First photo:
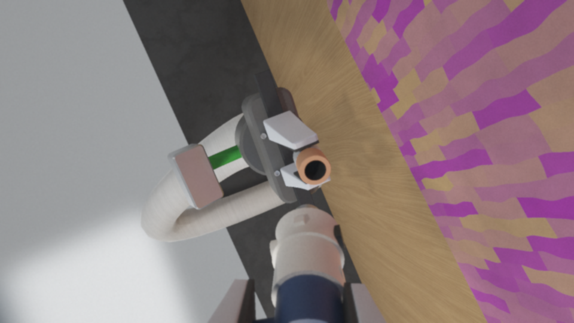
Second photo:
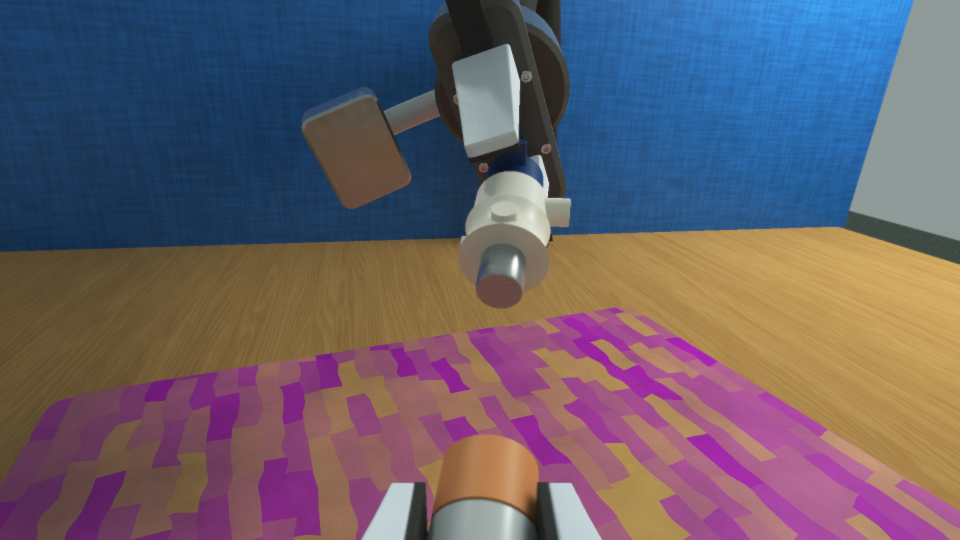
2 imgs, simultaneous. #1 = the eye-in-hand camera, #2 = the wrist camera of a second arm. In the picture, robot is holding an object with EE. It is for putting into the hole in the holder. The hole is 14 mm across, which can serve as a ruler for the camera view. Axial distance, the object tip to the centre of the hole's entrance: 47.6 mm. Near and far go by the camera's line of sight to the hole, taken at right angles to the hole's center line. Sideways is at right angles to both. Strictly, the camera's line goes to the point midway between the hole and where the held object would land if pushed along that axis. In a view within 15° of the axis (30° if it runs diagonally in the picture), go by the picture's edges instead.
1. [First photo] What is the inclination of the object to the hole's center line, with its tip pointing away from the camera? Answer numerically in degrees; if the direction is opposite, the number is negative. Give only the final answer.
0
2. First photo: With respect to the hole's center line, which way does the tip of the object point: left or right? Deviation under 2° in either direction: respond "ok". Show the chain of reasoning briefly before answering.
Tip at [307, 215]
50 mm back along its center line: [308, 307]
If it were straight, that would be at [335, 298]
The difference has a component of 28.7 px left
At about 3.12 px/mm, that's 28.7 / 3.12 = 9.2 mm
Its back end leans asin(9.2 / 50) = 11° that way, so its tip points right
Answer: Right
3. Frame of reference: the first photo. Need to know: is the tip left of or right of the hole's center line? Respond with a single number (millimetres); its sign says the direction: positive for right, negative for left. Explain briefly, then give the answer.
Tip at [307, 215], hole at [315, 170]
Gap along the axis ≈ 47.6 mm
Pushed straight in, it lands at [293, 175]
Its miss has a component of 22.1 px left
Scale that way ≈ 1.62 px/mm
Offset = 22.1 / 1.62 = 13.6 mm
Answer: -13.6
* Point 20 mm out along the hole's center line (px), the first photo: [322, 184]
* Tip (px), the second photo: [499, 292]
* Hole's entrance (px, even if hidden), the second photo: [490, 466]
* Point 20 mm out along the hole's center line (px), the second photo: [497, 399]
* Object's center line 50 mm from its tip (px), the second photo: [512, 197]
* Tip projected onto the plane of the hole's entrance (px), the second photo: [482, 418]
